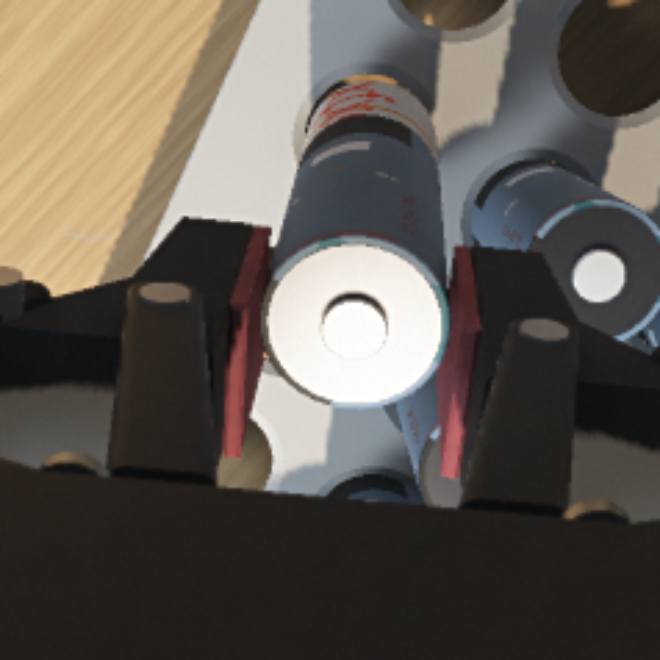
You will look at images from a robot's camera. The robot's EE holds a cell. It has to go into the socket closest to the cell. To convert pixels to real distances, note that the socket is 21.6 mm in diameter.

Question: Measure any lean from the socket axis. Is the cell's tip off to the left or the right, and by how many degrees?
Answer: The right, 5°
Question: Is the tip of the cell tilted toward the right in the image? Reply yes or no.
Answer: yes
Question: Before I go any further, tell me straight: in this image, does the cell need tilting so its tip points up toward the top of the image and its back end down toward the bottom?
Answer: No
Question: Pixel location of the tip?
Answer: [371, 145]
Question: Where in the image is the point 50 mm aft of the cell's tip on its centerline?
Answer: [361, 259]
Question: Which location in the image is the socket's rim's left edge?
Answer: [304, 140]
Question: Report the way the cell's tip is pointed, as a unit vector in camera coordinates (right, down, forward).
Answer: [0.00, -0.45, 0.89]
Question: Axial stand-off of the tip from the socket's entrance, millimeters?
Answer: Can't tell exactly when looking along the axis: probably 3 to 24 mm. A look from the side would help.
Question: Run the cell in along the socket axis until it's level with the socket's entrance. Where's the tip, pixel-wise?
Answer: [368, 140]
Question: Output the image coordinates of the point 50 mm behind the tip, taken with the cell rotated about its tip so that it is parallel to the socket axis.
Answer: [399, 185]
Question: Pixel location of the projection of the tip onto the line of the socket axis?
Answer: [372, 145]
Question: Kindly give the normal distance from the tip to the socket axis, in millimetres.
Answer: 0.1 mm
